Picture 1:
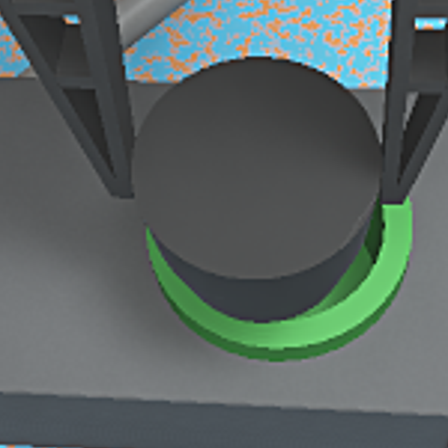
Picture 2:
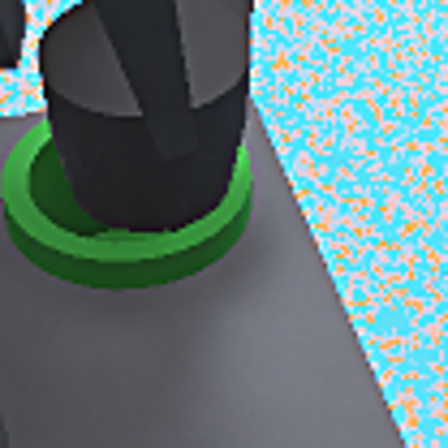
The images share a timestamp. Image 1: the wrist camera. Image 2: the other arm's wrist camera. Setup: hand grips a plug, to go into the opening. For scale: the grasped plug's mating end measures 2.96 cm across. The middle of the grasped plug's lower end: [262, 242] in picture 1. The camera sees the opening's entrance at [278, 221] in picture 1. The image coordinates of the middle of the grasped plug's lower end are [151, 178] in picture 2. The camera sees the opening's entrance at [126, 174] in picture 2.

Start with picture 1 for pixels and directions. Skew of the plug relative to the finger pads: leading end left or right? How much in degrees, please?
0°
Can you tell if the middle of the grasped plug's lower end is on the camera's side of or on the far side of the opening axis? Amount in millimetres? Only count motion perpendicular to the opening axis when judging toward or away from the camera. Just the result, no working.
Camera's side, 3.1 mm
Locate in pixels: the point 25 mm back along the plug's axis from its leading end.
[255, 163]
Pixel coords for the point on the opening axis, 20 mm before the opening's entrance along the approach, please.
[274, 158]
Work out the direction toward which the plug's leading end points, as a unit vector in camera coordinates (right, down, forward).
[0.07, 0.44, 0.90]
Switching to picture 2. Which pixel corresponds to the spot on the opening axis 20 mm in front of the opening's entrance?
[120, 72]
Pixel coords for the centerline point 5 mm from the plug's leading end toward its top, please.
[150, 153]
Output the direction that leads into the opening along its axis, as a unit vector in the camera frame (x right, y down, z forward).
[-0.01, 0.79, 0.61]
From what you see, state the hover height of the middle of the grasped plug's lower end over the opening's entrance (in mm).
0.2 mm
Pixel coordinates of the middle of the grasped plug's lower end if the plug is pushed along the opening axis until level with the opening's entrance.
[151, 179]
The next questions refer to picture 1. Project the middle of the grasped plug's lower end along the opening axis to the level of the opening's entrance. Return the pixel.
[262, 242]
